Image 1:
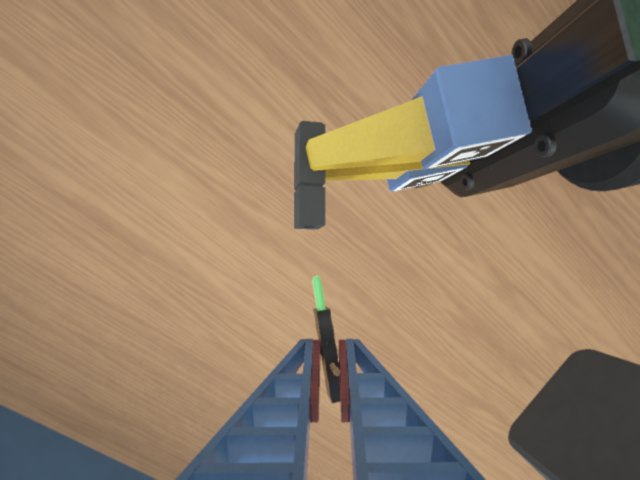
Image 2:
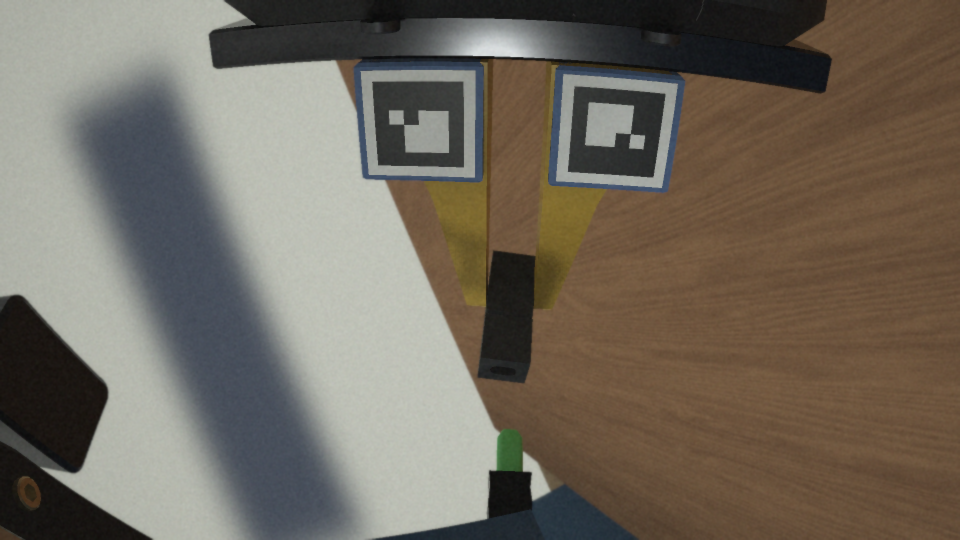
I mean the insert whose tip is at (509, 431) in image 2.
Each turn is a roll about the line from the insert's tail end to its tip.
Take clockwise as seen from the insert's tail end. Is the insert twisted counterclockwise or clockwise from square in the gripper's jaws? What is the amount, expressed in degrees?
clockwise, 11 deg
